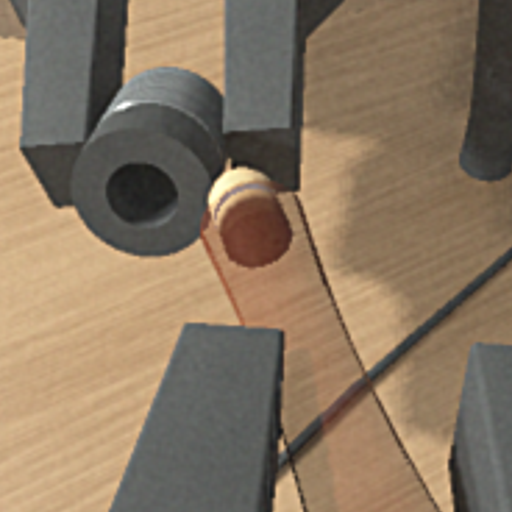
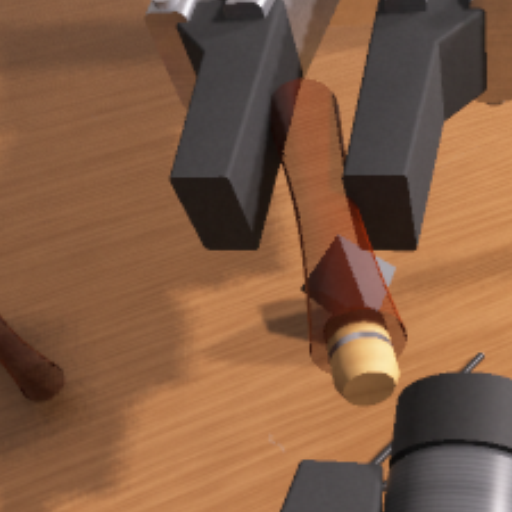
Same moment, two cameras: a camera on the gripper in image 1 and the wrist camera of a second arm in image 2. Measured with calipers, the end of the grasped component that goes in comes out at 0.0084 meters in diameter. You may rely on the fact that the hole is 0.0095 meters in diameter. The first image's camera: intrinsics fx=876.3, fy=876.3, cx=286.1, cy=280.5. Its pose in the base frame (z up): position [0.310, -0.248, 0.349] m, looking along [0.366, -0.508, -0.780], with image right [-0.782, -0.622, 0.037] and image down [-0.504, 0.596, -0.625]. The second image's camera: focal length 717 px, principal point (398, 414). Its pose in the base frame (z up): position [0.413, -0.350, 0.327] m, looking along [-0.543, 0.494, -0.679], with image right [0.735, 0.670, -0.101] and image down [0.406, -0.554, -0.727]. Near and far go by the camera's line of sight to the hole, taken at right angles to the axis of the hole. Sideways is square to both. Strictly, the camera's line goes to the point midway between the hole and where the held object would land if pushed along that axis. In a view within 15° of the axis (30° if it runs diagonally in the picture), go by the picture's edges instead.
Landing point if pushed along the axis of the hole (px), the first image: (240, 186)
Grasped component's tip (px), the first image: (239, 191)
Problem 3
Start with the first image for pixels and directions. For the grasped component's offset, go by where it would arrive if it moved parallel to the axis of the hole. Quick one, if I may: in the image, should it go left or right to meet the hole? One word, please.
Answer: left
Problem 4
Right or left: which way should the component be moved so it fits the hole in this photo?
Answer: left
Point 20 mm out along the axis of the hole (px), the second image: (481, 282)
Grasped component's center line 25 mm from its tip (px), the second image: (337, 256)
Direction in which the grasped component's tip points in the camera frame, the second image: [0.21, 0.79, -0.58]
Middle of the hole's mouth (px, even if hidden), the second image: (472, 411)
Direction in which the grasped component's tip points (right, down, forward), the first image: [-0.26, -0.62, 0.74]
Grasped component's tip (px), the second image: (369, 389)
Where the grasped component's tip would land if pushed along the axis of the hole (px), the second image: (368, 398)
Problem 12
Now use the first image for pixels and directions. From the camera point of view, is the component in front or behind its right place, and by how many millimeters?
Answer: In front, 6.1 mm
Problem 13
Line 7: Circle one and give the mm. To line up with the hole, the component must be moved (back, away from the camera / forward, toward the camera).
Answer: Back, away from the camera, 6.1 mm
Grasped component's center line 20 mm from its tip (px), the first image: (279, 290)
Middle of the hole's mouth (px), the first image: (142, 195)
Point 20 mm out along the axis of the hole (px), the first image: (105, 278)
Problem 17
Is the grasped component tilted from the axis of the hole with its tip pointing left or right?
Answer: Left
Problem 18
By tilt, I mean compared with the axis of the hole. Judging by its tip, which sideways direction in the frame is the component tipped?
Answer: Left
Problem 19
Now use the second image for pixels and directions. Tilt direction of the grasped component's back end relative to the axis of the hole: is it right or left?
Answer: Left
